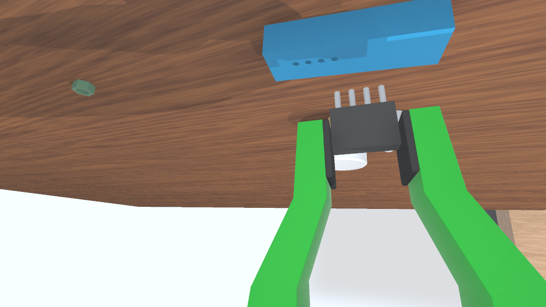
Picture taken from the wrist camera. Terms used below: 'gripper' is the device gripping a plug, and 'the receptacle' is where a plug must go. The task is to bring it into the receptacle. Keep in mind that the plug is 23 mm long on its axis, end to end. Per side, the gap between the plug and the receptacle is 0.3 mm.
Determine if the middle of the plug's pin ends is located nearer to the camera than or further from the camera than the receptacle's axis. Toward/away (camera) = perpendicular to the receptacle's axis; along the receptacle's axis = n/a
Nearer
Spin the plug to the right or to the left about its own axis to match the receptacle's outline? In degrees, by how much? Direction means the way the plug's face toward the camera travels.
0°
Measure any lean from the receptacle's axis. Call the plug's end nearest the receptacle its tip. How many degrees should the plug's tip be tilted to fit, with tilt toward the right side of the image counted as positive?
3°
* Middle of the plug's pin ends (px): (358, 89)
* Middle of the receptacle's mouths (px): (314, 62)
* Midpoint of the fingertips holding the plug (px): (363, 126)
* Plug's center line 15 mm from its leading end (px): (362, 127)
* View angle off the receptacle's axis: 55°
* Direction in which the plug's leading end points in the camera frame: [0.00, -0.94, 0.33]
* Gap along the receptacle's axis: 14.4 mm
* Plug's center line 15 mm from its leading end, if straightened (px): (360, 128)
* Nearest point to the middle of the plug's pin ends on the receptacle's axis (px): (314, 94)
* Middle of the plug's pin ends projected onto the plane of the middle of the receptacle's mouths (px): (357, 55)
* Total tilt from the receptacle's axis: 4°
